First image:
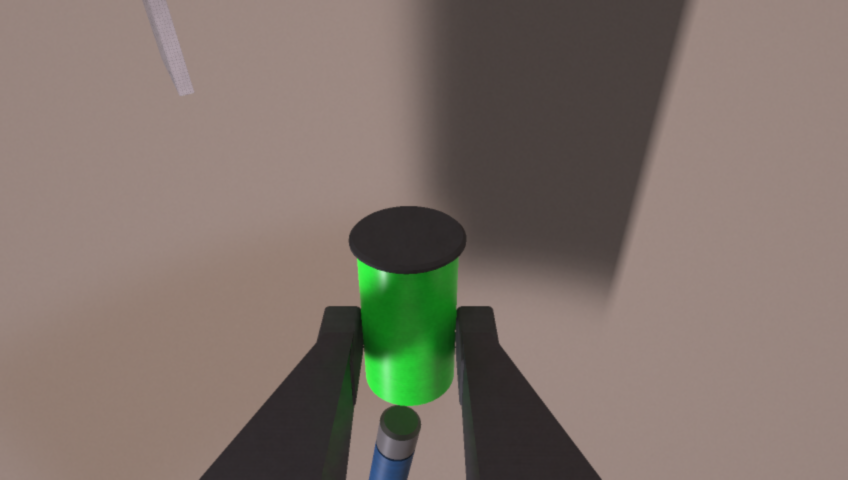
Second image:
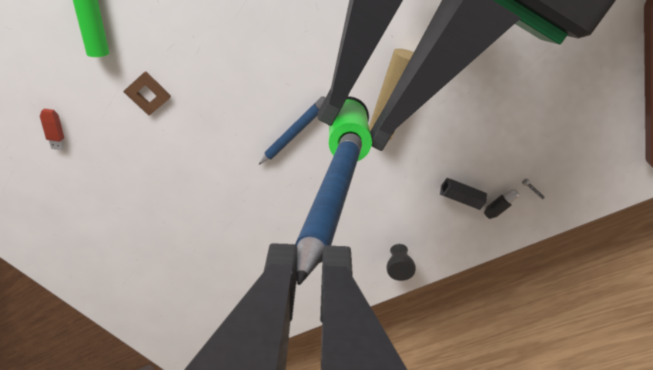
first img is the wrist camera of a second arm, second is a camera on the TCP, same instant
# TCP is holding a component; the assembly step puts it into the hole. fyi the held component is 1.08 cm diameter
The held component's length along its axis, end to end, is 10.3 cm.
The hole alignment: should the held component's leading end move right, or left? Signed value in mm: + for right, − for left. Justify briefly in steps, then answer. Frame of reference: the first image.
Leading end at [401, 420], hole at [410, 371]
Gap along the axis ≈ 12.7 mm
Pushed straight in, it lands at [400, 385]
Its miss has a component of 10.4 px left
Scale that way ≈ 4.03 px/mm
Offset = 10.4 / 4.03 = 2.6 mm
=> 2.6
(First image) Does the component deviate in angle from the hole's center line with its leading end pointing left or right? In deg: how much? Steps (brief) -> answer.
Leading end at [401, 420]
20 mm back along its center line: [391, 463]
If it were straight, that would be at [402, 468]
The difference has a component of 11.1 px left
At about 3.62 px/mm, that's 11.1 / 3.62 = 3.1 mm
Its back end leans asin(3.1 / 20) = 9° that way, so its leading end points right
=> right, 9 degrees
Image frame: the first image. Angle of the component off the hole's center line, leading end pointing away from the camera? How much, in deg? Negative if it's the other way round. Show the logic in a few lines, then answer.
Leading end at [401, 420]
20 mm back along its center line: [391, 463]
If it were straight, that would be at [402, 468]
The difference has a component of 5.3 px farther from the camera
At about 3.15 px/mm, that's 5.3 / 3.15 = 1.7 mm
Its back end leans asin(1.7 / 20) = 5° that way, so its leading end points closer to the camera
=> -5
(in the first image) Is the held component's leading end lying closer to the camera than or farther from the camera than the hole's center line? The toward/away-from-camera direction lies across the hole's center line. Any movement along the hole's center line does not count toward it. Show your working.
The first image: leading end at [401, 420], hole at [410, 371]
The second image: leading end at [351, 143], hole at [350, 143]
Let g be the gap along the axis, d the offset away from the first image's camera, and s the offset to the right in the first image
s ≈ -2.6 mm
In the first image it looks 12.1 mm out along the axis: 0.7 g - 0.72 d - 0.01 s = 12.1
In the second image it looks 0.2 mm out along the axis: 0.39 g + 0.74 d + 0.55 s = 0.2
Solving: g = 12.7 mm, d = -4.5 mm
=> closer
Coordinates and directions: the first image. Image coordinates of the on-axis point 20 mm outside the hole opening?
[411, 424]
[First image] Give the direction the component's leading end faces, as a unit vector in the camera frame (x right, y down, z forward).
[0.16, -0.79, -0.60]
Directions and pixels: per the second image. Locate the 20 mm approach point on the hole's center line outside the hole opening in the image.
[351, 159]
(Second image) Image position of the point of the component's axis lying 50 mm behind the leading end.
[332, 192]
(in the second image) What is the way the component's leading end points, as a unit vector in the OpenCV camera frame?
[0.19, -0.45, 0.87]
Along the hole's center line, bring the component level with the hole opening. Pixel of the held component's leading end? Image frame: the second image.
[350, 133]
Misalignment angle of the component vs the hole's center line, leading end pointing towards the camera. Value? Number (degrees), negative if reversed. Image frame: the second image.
-1
